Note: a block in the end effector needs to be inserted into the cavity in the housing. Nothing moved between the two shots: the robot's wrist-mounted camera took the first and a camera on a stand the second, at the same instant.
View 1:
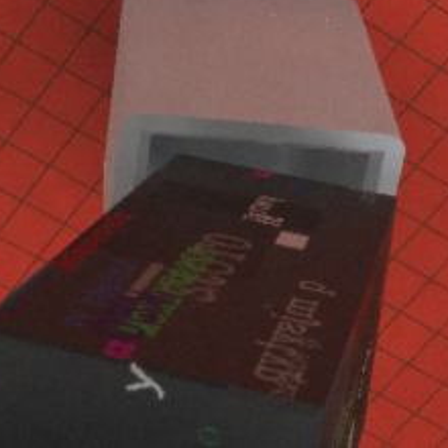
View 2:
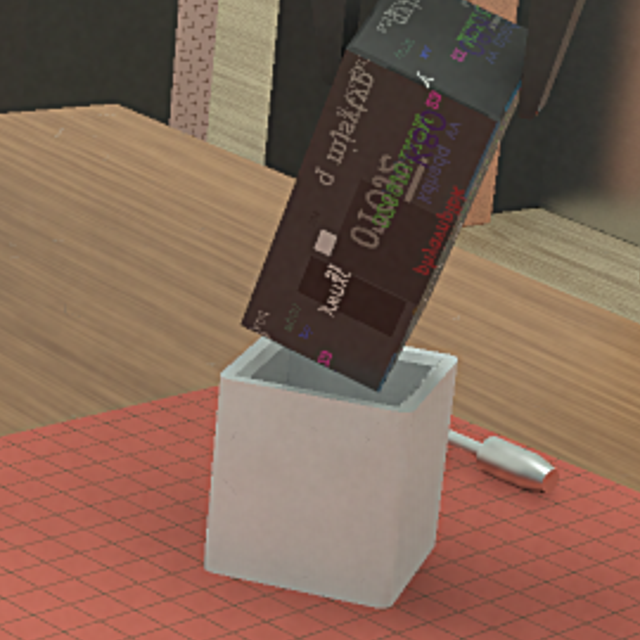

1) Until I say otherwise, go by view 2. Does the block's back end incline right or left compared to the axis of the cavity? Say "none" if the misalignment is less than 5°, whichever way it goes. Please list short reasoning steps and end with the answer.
Tip at (333, 317)
50 mm back along its center line: (398, 164)
If it were straight, that would be at (354, 117)
The difference has a component of 47.4 px right
At about 4.28 px/mm, that's 47.4 / 4.28 = 11.1 mm
Its back end leans asin(11.1 / 50) = 13° that way, so its tip points left
Answer: right

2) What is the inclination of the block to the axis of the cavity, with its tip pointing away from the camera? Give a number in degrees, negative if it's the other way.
24

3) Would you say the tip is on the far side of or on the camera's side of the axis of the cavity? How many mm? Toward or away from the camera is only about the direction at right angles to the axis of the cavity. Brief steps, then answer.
View 2: tip at (333, 317), cavity at (341, 366)
View 1: tip at (270, 282), cavity at (246, 241)
Let g be the gap along the axis, d the offset away from view 2's camera, and s the offset to the right in view 2
s ≈ -3.1 mm
In view 2 it looks 11.6 mm out along the axis: 0.95 g + 0.32 d = 11.6
In view 1 it looks 7.0 mm out along the axis: 0.62 g + 0.79 d + 0.01 s = 7.0
Solving: g = 12.5 mm, d = -0.9 mm
Answer: camera's side, 0.9 mm

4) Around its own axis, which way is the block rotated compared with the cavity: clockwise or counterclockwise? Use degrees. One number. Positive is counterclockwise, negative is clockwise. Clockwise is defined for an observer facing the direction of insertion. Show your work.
Across its tip, its midline runs from (269, 286) to (398, 349)
Matched to the cavity, that would run from (269, 285) to (398, 350)
So it's rolled about 1° counterclockwise
Answer: 1

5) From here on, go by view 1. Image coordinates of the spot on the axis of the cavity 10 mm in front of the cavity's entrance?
(251, 278)

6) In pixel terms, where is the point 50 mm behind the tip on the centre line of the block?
(201, 401)

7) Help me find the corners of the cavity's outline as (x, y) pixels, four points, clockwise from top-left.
(151, 140), (371, 160), (335, 334), (128, 317)

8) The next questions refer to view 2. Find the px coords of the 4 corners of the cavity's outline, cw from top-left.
(244, 374), (291, 332), (434, 358), (395, 403)

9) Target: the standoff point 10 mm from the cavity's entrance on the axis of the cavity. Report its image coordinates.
(345, 327)

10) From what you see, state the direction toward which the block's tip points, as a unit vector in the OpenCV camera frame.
[-0.28, 0.67, 0.69]

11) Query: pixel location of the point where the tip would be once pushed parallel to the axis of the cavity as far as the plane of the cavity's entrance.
(328, 366)

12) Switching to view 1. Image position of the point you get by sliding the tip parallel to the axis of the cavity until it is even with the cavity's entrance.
(263, 234)

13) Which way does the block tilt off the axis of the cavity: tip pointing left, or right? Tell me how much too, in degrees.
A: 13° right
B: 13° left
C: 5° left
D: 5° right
A

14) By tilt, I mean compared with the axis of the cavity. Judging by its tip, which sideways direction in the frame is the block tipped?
Right
